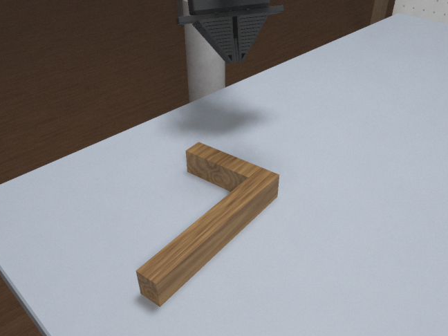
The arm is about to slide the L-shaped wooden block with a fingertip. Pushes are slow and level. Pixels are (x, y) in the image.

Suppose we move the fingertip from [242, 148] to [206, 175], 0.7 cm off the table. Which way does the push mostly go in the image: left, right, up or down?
left

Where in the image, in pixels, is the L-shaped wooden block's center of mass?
[218, 207]

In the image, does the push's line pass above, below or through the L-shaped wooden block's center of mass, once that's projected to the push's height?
Above it

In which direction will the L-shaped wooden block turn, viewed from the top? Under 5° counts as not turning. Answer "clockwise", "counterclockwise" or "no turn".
counterclockwise
